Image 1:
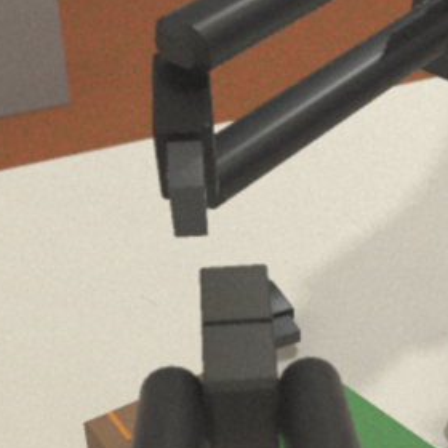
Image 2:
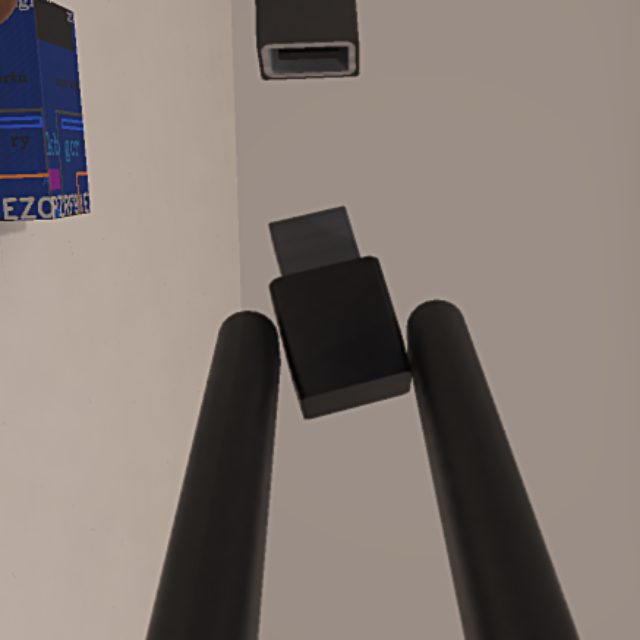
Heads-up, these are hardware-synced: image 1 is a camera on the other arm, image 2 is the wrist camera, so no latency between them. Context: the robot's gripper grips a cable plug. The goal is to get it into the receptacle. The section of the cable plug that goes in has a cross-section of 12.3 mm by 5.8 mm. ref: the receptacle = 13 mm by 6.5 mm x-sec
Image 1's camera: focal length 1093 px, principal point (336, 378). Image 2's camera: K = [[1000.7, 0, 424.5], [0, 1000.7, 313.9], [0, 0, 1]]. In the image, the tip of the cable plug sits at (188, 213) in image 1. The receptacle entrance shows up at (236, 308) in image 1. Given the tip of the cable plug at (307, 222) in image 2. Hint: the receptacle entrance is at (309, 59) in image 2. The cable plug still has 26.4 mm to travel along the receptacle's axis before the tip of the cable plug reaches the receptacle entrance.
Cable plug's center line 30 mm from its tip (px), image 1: (183, 88)
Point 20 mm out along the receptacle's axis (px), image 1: (230, 226)
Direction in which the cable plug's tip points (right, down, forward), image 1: [0.11, 0.83, -0.55]
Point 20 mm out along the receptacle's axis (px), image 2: (314, 164)
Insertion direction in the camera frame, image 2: [-0.09, -0.91, 0.41]
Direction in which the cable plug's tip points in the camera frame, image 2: [-0.28, -0.88, 0.38]
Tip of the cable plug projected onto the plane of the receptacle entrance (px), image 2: (301, 85)
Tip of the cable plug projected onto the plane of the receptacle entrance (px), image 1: (191, 319)

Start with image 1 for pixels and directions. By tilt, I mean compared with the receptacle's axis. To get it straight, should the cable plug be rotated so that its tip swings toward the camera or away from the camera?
Toward the camera

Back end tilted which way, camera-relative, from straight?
Toward the camera.
